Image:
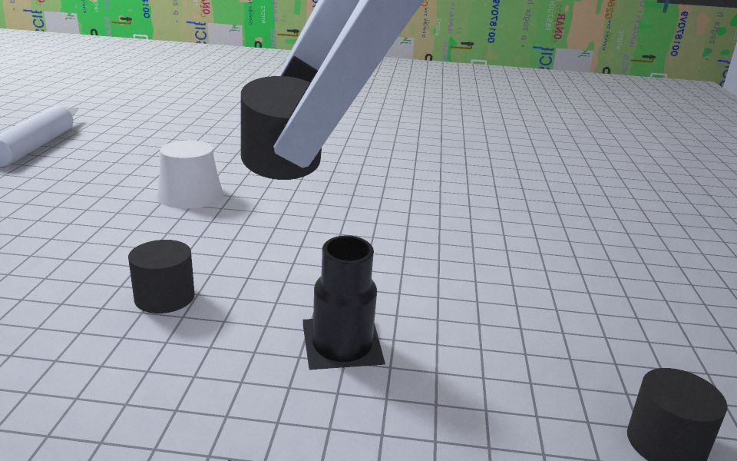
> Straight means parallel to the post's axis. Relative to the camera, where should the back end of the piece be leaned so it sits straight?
Away from the camera
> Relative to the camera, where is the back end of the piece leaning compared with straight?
Toward the camera
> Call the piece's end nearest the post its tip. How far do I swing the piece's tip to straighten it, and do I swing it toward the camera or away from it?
8°, toward the camera
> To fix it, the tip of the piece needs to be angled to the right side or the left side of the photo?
It needs to be angled to the right side.
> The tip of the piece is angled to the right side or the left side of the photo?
It is angled to the left side.
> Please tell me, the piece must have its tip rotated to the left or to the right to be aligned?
To the right.
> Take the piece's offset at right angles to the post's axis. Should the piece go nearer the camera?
No
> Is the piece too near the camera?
Yes
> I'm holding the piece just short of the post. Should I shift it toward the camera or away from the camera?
I should shift it away from the camera.
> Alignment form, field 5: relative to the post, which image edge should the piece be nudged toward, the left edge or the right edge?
Right edge
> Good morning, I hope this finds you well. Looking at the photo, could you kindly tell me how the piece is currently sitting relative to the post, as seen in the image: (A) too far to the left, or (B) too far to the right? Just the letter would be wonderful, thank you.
A
